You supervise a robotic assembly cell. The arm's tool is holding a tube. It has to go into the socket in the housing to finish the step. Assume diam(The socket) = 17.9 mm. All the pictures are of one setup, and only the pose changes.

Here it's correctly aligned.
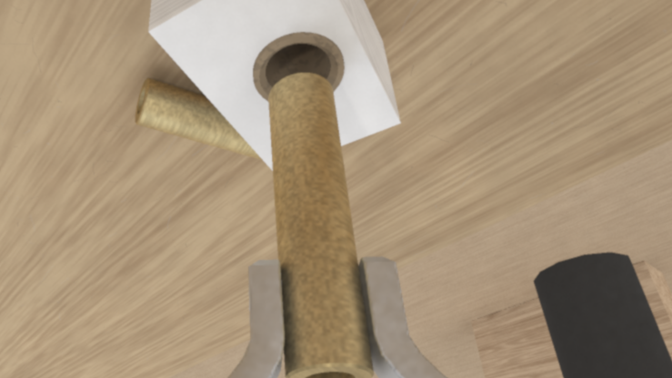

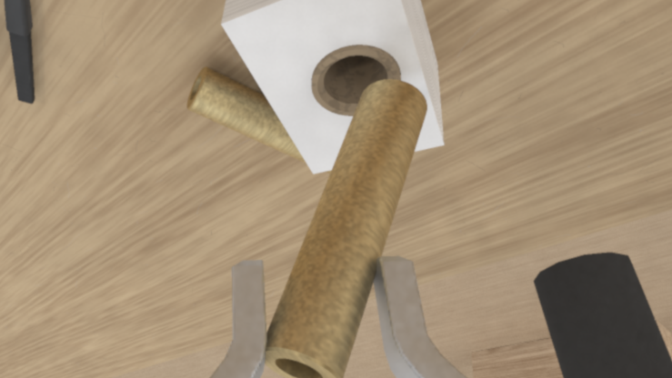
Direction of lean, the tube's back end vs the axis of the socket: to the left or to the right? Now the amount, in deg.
14.6° left
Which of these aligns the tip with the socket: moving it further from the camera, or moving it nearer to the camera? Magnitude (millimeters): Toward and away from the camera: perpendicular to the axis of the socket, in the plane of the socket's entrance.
5.0 mm further

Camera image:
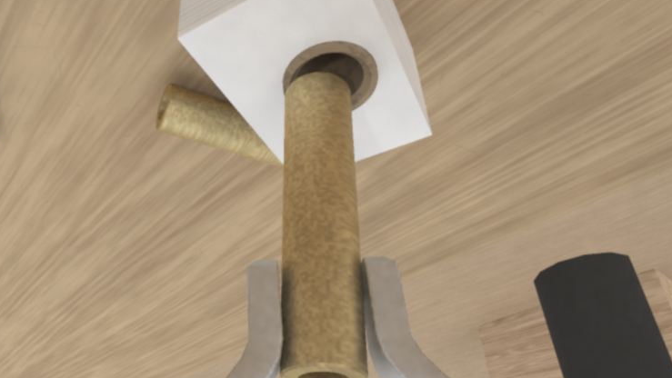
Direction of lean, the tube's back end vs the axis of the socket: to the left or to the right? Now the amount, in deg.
3.0° left
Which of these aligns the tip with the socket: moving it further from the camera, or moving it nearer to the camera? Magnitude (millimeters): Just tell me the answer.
1.0 mm nearer
